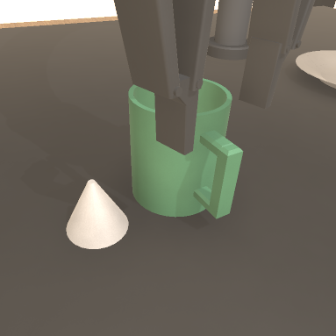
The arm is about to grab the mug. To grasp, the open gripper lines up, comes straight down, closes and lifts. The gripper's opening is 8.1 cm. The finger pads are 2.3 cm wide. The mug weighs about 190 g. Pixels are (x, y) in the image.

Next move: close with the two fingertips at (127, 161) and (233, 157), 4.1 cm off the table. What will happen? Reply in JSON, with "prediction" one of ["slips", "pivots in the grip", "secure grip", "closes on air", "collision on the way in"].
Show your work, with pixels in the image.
Way in: clear.
The fingers overlap it by 4.5 cm from their tips.
Width at the pads: 7.0 cm
Once gripped, the pads press on it about 10° from head-on.
Weight: about 190 g
Center of mass: (180, 155), 1.2 cm horizontally from the middle of where it's gripped
The pads can hold that.
Answer: {"prediction": "secure grip"}
